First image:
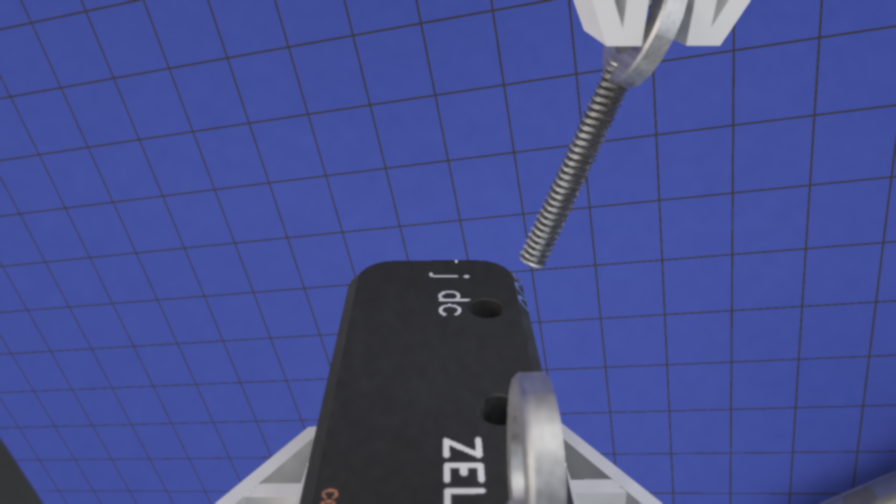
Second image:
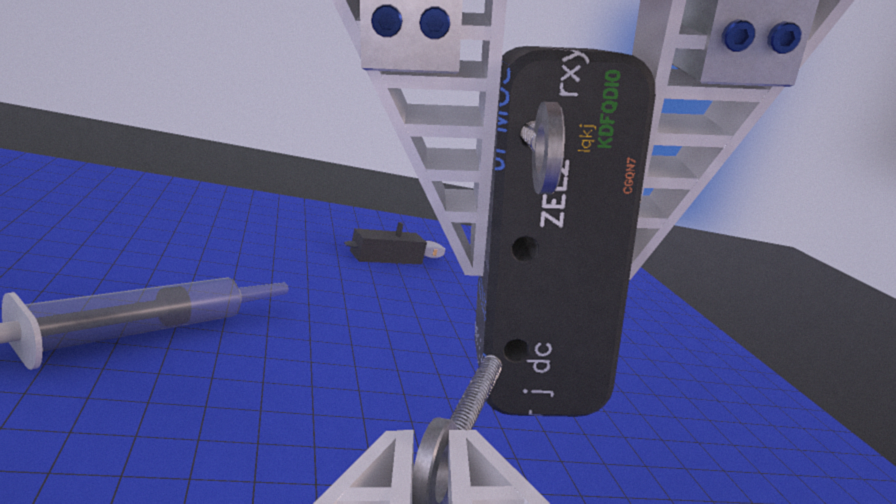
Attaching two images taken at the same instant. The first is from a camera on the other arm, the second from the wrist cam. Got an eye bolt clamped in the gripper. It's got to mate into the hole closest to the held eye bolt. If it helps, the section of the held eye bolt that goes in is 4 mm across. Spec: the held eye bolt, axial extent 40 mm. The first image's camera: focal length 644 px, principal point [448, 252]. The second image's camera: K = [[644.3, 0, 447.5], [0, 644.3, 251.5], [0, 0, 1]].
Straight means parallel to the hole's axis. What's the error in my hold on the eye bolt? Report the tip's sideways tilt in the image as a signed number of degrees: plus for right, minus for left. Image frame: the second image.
18°
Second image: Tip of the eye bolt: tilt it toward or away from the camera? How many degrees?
Toward, 5°
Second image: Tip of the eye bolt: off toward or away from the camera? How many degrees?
Away, 5°
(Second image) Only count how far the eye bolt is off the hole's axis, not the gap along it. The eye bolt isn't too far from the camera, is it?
No, it isn't.
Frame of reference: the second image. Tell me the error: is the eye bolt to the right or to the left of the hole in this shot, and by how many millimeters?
To the left, 5.2 millimeters
